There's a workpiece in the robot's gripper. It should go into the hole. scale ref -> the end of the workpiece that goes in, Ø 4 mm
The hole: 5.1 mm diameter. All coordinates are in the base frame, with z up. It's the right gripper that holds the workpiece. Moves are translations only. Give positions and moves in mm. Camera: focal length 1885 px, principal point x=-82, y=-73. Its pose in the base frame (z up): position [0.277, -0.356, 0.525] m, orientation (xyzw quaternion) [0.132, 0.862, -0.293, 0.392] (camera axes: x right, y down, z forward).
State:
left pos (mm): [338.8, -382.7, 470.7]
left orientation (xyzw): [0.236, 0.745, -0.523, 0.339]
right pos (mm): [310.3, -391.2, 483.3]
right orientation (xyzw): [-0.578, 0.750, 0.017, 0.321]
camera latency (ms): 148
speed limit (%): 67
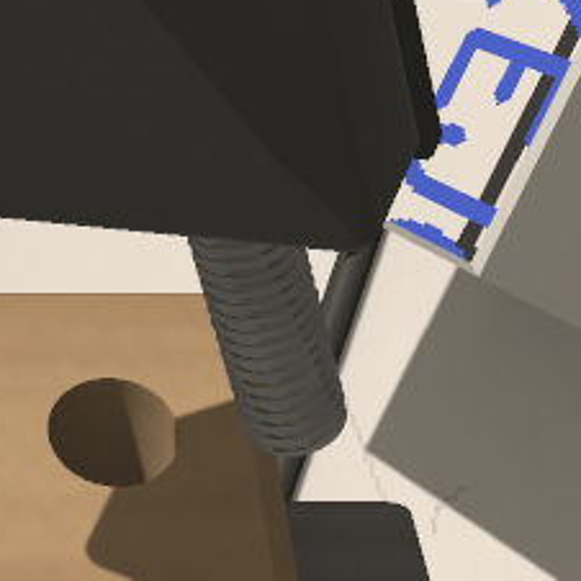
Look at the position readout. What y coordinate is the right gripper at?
-391.2
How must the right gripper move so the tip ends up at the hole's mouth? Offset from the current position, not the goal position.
[6.9, -1.0, 2.6]
